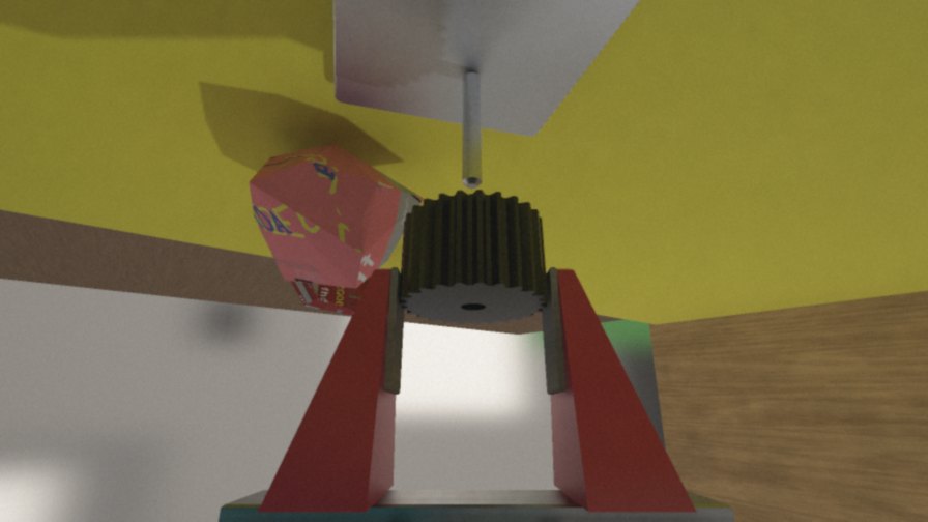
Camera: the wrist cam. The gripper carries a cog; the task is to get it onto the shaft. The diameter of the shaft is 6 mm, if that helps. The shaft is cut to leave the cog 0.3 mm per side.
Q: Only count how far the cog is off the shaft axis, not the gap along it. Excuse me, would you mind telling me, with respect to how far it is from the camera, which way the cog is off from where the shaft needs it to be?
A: Too near the camera

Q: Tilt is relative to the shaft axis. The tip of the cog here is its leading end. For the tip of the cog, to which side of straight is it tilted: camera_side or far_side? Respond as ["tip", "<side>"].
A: ["tip", "far_side"]

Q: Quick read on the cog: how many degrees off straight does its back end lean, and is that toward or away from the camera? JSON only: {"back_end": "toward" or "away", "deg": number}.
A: {"back_end": "toward", "deg": 5}

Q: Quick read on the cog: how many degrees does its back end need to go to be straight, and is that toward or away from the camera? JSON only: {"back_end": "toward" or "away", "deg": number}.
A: {"back_end": "away", "deg": 5}
